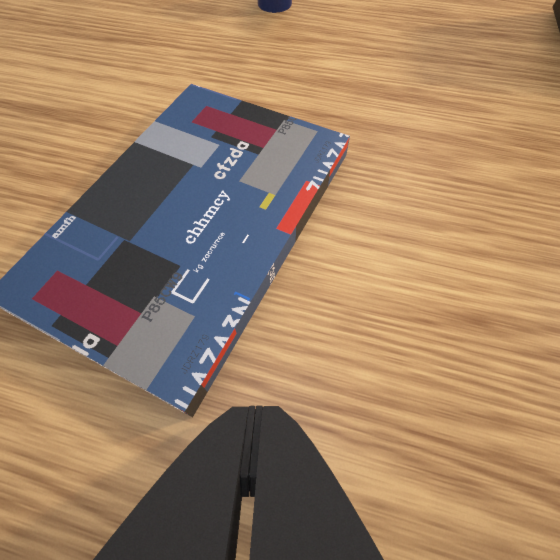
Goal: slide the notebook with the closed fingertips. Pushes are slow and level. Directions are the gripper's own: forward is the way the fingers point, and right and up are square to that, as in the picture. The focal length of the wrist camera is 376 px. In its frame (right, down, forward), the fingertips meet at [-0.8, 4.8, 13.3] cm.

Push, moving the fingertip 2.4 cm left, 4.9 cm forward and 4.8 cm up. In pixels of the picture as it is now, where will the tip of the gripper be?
[205, 251]

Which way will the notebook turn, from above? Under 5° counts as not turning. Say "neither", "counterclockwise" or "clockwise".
clockwise
